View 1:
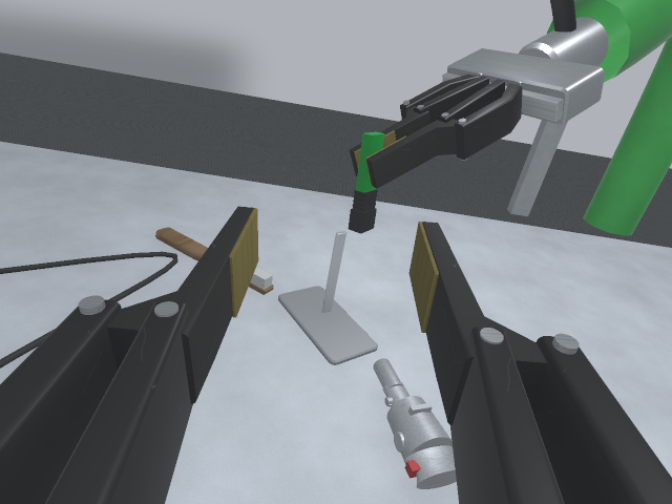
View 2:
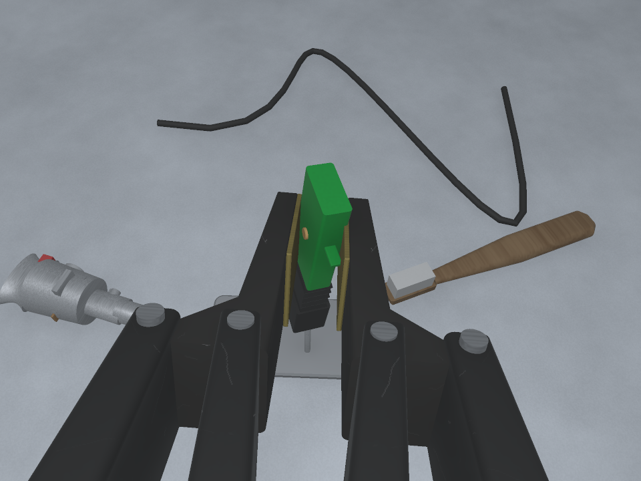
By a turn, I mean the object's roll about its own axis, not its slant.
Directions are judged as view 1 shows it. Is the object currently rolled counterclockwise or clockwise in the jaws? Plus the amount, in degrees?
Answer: Counterclockwise, 21.0°

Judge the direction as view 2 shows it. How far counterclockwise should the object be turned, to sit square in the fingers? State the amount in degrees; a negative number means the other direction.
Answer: -21.0
